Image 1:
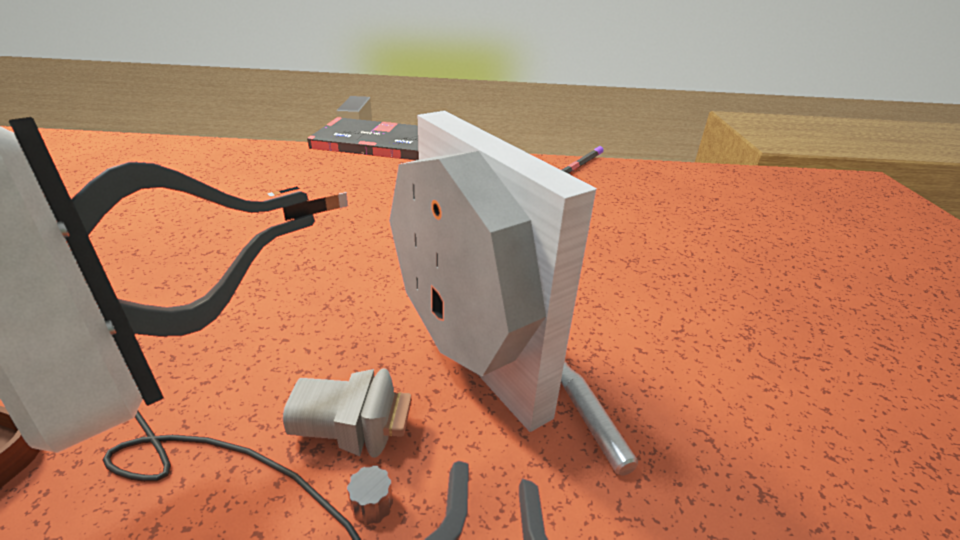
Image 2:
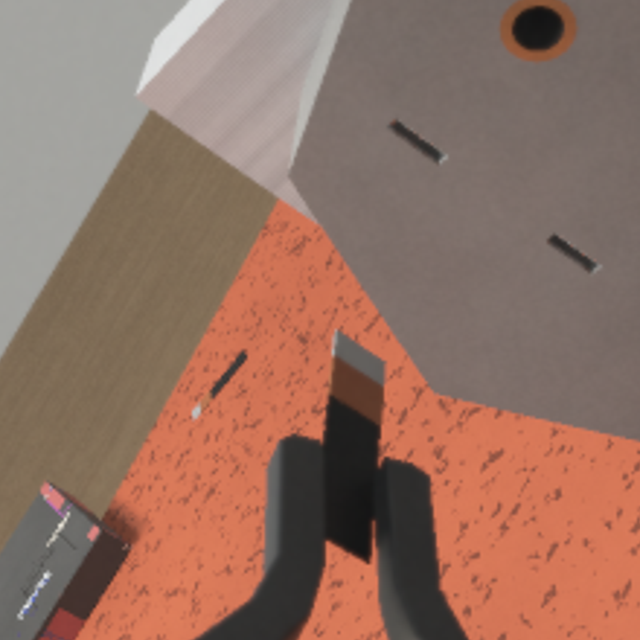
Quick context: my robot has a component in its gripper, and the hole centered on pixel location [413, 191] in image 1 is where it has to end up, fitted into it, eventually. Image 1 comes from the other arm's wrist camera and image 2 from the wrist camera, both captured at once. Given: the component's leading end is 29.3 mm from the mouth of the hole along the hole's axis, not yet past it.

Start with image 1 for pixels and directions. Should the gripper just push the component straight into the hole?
No. Shift the component 0.4 cm toward the bottom of the picture and 0.8 cm nearer to the camera. Then guide it straight in.
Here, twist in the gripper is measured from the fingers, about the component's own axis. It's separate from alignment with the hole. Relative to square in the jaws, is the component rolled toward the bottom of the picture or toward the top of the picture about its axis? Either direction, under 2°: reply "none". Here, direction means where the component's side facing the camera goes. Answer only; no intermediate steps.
down
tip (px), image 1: [347, 199]
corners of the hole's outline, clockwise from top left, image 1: [412, 183], [414, 184], [414, 200], [413, 199]
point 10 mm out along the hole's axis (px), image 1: [394, 196]
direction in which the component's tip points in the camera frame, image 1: [0.82, -0.29, 0.49]
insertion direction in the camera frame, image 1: [0.83, -0.29, 0.49]
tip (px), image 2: [360, 346]
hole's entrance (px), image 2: [417, 142]
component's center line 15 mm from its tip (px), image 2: [351, 445]
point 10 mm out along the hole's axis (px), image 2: [415, 191]
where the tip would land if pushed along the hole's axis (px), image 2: [374, 188]
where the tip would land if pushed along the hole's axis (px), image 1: [405, 186]
